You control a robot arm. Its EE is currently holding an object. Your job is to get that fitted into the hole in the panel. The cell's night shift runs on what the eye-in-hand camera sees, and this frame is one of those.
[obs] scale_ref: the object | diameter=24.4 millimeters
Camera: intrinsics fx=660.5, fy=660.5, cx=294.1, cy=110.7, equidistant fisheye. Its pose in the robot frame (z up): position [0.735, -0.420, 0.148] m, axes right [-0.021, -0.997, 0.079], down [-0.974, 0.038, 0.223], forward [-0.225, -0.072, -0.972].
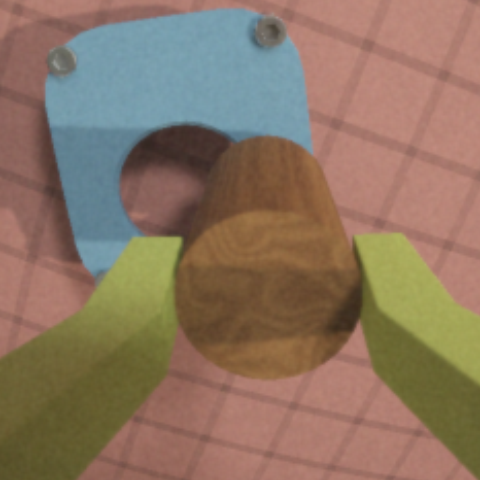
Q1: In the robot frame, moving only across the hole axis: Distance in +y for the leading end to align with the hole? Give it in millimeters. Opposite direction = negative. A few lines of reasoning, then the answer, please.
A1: Move right ≈ -16.2 mm, along [-0.11, -0.99, 0.00]
Move away from the camera ≈ 2.5 mm, along [-0.99, 0.11, 0.00]
y: -16.2 × -0.99 + 2.5 × 0.11 = 16.3 mm
Answer: 16.3
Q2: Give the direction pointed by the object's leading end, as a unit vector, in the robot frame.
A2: [-0.07, -0.03, -1.00]
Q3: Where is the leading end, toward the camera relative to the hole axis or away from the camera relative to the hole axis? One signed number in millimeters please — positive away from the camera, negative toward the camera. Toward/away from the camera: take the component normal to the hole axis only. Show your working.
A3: Leading end at (266, 195), hole at (186, 193)
Gap along the axis ≈ 4.9 mm
Pushed straight in, it lands at (265, 187)
Its miss has a component of 11.5 px toward the camera
Scale that way ≈ 4.59 px/mm
Offset = 11.5 / 4.59 = 2.5 mm
Answer: -2.5
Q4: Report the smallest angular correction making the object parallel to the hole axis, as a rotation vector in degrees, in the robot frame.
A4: [2, -4, 0]
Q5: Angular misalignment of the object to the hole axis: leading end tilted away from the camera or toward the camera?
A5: Away
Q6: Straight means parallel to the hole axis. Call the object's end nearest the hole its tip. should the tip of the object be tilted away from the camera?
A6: no
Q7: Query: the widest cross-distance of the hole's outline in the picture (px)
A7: 139 px
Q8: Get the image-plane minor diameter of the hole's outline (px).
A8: 129 px
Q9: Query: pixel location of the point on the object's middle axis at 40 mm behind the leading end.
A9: (268, 274)
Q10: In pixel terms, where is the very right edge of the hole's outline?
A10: (255, 198)
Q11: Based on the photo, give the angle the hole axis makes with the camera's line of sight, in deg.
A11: 21 degrees
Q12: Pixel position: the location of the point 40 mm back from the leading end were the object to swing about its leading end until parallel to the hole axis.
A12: (277, 292)
